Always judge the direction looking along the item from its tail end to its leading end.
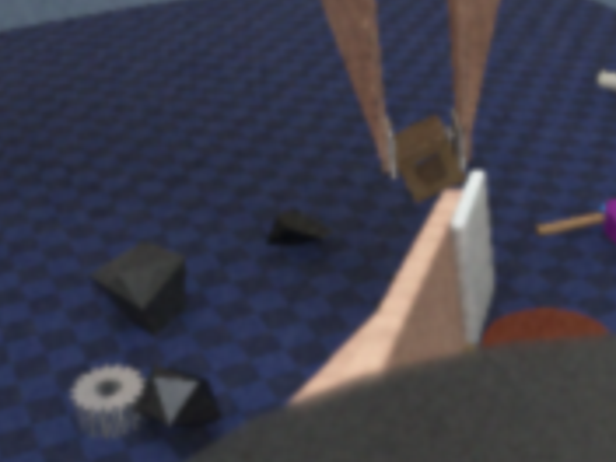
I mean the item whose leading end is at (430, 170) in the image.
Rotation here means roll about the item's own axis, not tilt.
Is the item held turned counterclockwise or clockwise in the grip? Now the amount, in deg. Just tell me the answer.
clockwise, 20°

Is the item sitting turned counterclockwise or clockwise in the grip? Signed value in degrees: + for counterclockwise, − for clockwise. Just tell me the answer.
-20
